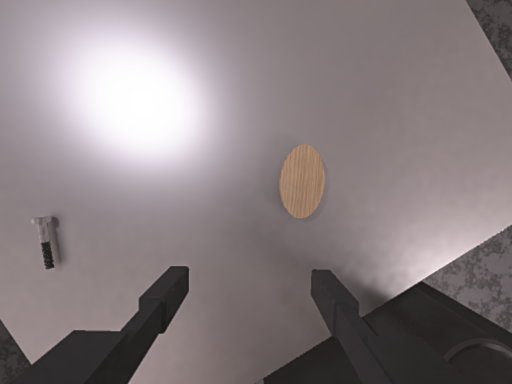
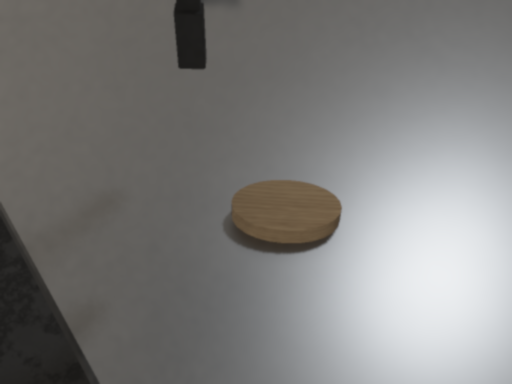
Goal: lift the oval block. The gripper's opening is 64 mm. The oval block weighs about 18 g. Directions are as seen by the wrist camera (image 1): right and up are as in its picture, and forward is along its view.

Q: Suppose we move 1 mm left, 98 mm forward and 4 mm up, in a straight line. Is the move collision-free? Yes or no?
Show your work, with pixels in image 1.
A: Path of the gripper's tip: (250, 281) to (251, 239)
Height above the table: 118 mm to 20 mm
Nothing is in the way.
Answer: Yes
